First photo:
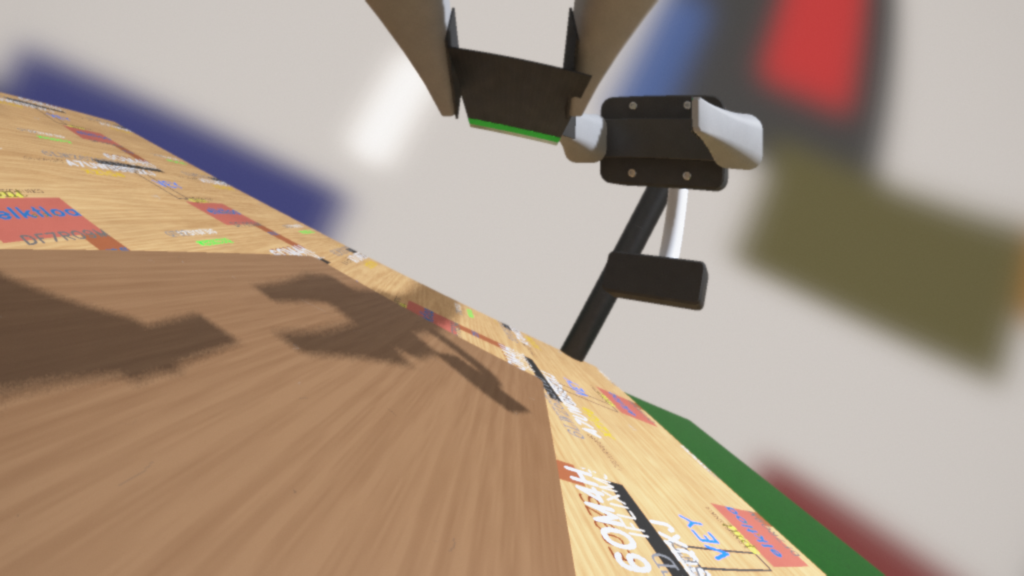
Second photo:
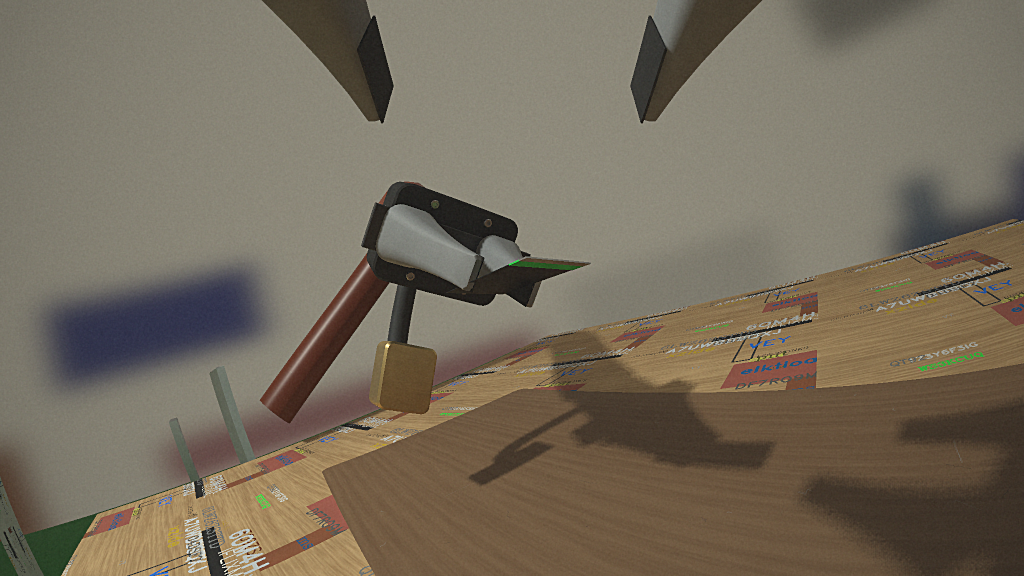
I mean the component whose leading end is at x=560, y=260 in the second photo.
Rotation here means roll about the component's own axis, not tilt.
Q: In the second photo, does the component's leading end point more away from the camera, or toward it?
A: Toward

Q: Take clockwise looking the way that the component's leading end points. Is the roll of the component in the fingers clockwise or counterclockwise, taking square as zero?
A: Clockwise
